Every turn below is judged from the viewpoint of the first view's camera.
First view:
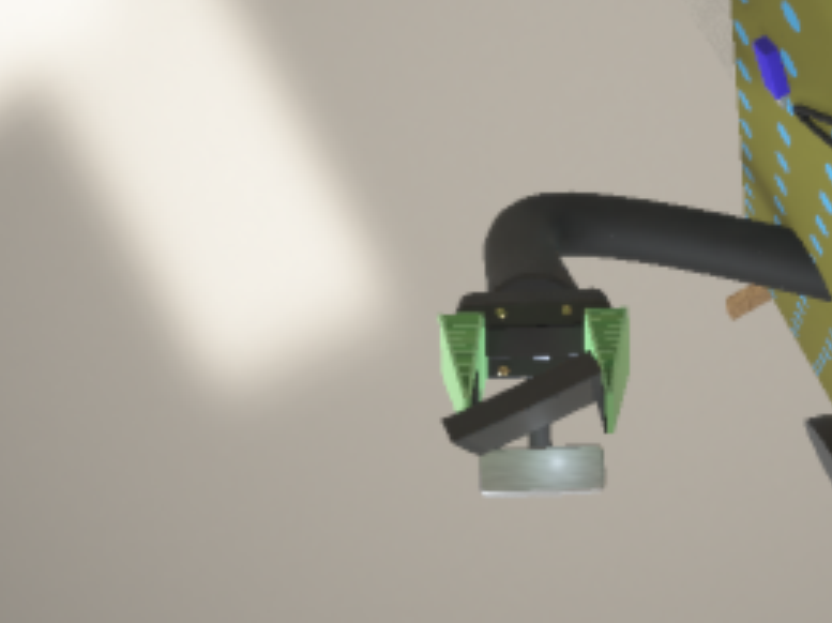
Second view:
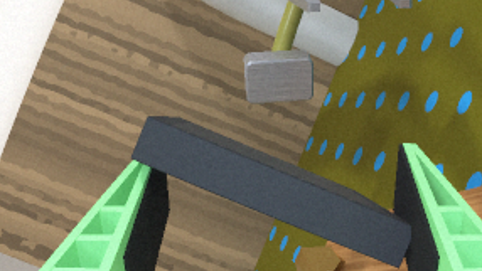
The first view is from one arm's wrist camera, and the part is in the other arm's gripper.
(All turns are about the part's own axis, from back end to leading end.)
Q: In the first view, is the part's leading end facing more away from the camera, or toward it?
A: Toward
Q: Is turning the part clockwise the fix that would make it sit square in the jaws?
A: Yes
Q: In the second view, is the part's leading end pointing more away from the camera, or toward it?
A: Away
